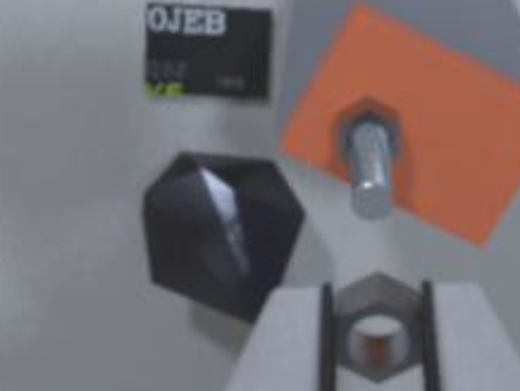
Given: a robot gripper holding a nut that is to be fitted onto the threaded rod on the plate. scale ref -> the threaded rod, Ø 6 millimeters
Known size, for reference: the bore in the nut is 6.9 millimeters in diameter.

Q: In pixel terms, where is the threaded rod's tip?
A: (372, 202)
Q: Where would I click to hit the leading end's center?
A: (377, 309)
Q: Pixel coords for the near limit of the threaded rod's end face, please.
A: (371, 183)
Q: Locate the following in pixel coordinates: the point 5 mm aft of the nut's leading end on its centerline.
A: (378, 342)
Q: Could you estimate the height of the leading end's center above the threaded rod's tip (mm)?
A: 22.9 mm
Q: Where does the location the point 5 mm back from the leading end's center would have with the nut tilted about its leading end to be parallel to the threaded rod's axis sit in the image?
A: (379, 339)
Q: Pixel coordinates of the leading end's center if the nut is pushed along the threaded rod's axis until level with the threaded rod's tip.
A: (372, 202)
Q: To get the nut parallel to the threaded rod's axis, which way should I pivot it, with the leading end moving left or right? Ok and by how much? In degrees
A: Left, 1 deg
